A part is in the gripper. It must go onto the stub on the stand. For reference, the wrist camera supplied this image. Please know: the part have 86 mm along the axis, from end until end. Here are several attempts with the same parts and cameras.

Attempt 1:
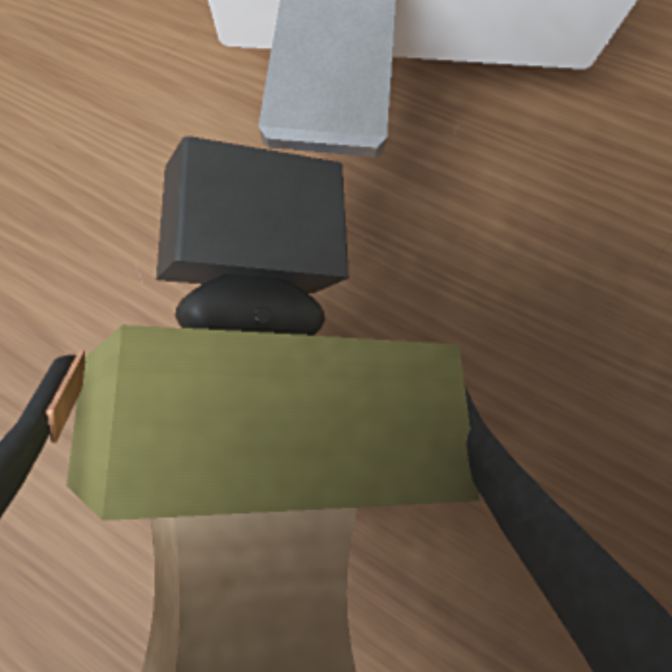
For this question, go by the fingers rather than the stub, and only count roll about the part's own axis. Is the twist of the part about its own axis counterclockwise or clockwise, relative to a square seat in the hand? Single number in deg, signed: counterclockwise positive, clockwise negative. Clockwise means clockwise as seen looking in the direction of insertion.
-22
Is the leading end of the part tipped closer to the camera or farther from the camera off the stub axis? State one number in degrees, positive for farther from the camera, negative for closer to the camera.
0
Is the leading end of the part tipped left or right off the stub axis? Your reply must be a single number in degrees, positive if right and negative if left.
-8
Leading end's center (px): [253, 164]
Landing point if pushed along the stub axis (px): [255, 150]

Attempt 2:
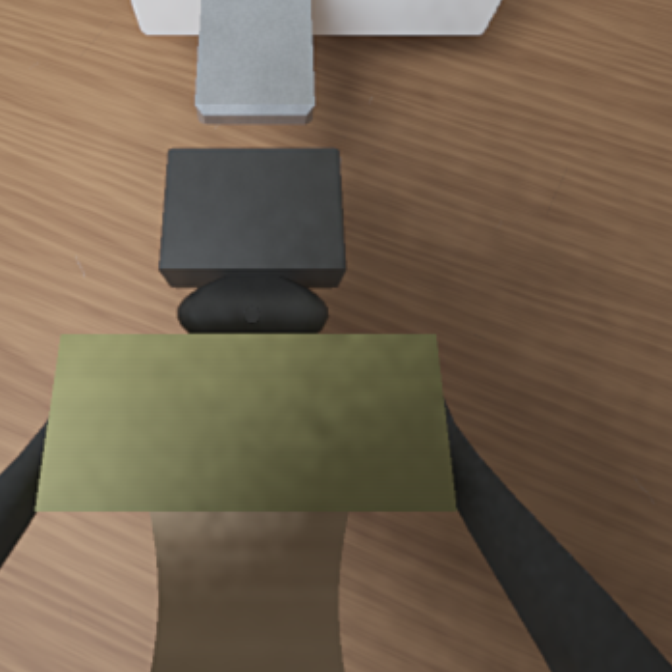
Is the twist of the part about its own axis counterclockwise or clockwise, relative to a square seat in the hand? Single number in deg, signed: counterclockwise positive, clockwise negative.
0
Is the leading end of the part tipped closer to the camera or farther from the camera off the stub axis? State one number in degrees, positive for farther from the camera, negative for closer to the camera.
0
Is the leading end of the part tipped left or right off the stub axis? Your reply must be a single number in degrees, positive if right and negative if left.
0
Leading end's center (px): [254, 164]
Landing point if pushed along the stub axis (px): [255, 120]

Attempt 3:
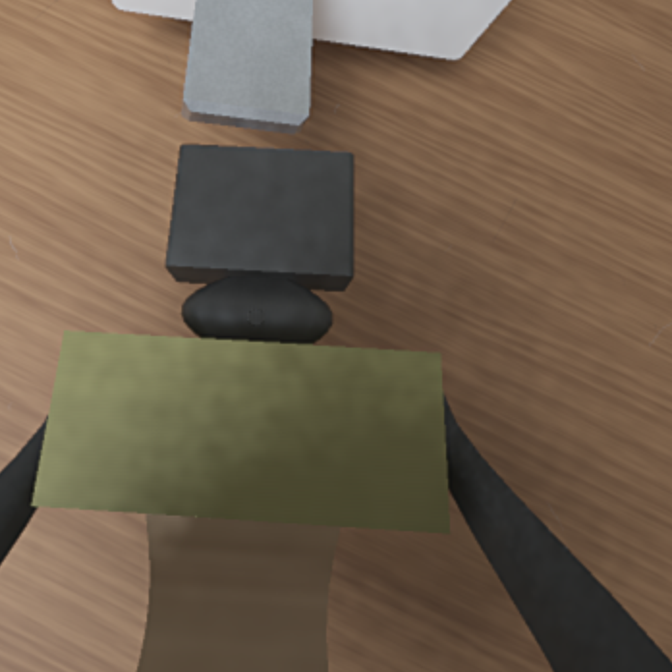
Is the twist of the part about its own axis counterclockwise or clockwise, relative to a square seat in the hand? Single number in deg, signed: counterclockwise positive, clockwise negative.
0
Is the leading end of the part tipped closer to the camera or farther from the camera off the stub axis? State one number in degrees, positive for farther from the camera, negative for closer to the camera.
-1
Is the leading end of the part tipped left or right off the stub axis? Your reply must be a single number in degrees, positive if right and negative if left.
0
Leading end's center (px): [266, 163]
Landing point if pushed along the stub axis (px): [268, 135]

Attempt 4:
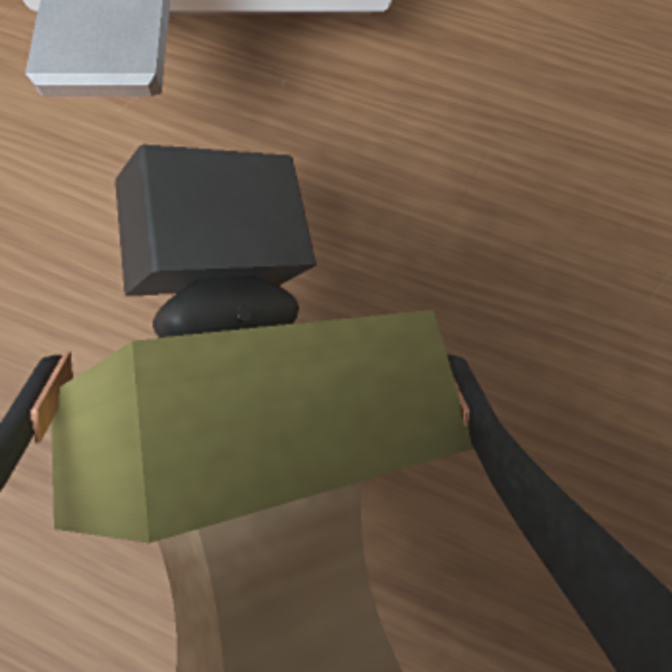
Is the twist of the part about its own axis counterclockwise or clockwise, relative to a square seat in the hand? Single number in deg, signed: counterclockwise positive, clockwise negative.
-30
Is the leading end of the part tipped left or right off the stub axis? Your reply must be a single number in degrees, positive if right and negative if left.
-10
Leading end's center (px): [205, 167]
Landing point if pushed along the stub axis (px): [208, 117]

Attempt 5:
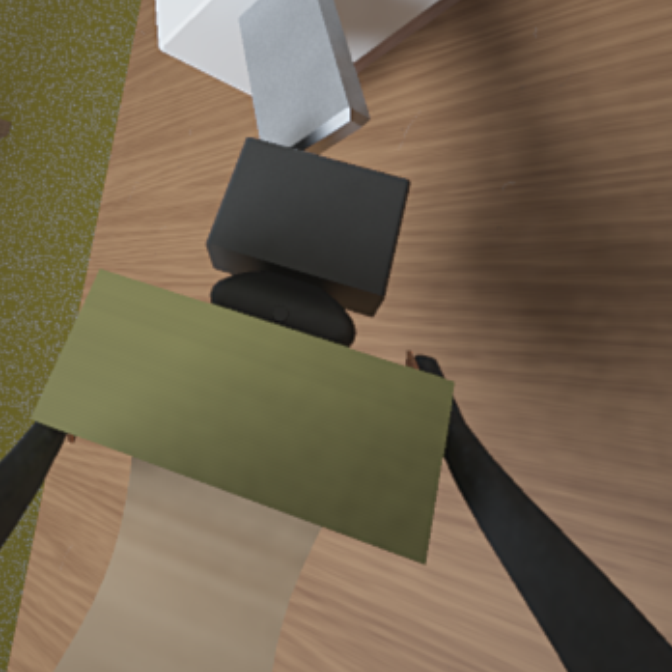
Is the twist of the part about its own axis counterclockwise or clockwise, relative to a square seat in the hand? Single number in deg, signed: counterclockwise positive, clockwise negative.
1
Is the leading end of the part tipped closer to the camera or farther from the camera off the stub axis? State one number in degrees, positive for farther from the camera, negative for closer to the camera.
0
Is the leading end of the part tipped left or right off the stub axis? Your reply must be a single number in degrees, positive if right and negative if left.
27
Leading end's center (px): [324, 174]
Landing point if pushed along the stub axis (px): [316, 142]
